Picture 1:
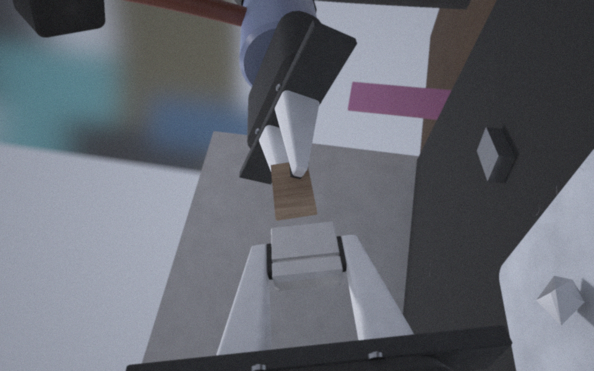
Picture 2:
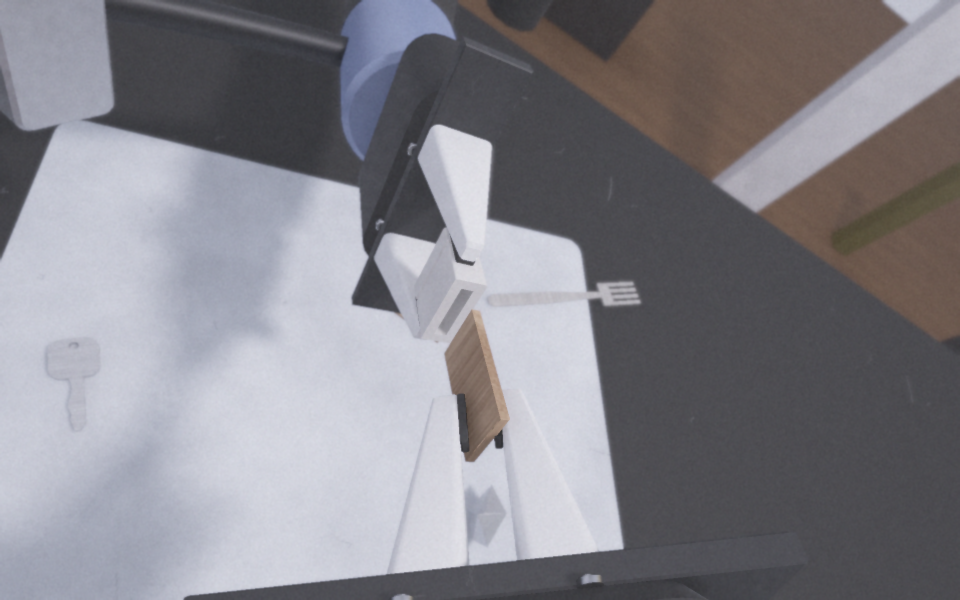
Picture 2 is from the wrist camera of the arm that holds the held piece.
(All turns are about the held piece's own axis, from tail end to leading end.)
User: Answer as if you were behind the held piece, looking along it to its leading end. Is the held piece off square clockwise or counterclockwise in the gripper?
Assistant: Clockwise

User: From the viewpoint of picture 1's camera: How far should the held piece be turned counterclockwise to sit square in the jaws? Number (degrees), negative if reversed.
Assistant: -29.7

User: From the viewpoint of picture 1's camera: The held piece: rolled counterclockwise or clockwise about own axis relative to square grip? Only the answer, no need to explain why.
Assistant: Counterclockwise

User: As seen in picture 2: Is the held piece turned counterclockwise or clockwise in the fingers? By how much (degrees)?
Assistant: 29.7 degrees clockwise
